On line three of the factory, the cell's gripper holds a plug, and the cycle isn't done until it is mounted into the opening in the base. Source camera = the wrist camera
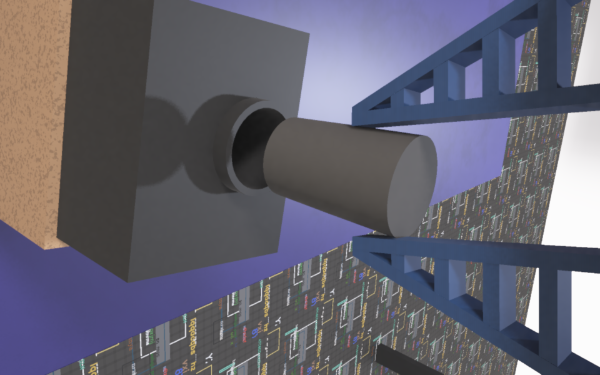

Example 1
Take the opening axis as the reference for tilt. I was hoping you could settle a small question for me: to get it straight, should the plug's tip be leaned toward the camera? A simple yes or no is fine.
No

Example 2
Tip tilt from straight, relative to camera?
4° toward the camera.

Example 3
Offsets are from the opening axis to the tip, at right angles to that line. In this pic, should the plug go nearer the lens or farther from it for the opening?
Farther

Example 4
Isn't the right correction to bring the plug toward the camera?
No

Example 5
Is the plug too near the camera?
Yes
